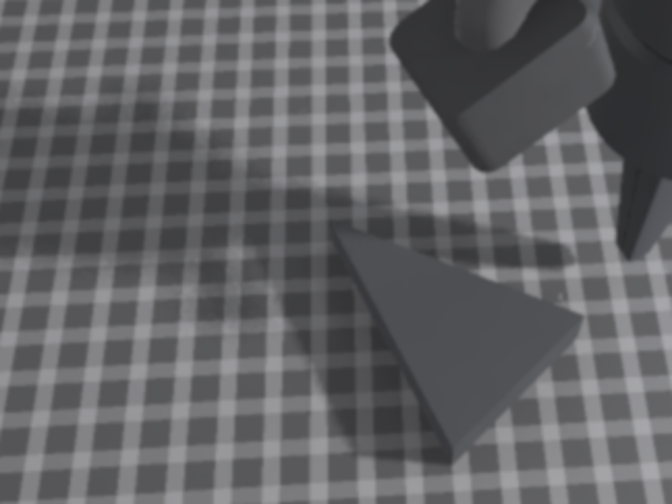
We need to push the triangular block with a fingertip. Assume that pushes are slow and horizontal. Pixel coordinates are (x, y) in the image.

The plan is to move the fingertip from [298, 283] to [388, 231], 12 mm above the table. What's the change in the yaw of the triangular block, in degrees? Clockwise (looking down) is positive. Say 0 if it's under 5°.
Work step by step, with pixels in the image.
In the image, it goes mostly right.
The center of mass is at [452, 333].
The push's line passes above the center of mass.
Pushing right, above the center of mass, turns it clockwise.
Answer: 22
